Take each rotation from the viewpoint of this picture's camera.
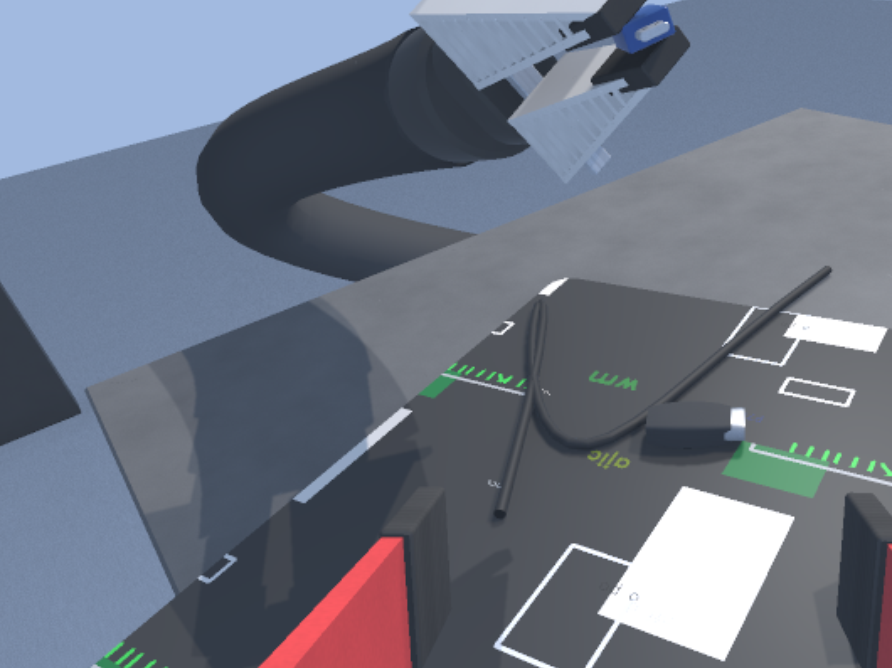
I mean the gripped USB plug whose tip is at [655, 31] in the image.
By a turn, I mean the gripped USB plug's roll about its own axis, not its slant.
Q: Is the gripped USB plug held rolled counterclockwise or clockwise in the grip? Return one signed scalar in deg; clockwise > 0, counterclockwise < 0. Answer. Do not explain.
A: 19
